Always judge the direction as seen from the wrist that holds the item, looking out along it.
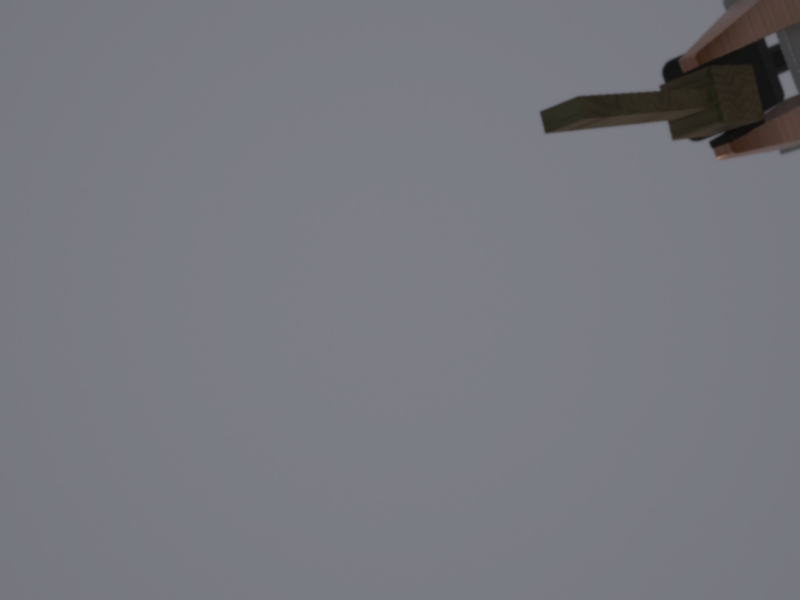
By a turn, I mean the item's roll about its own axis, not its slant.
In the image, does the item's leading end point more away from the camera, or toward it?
toward
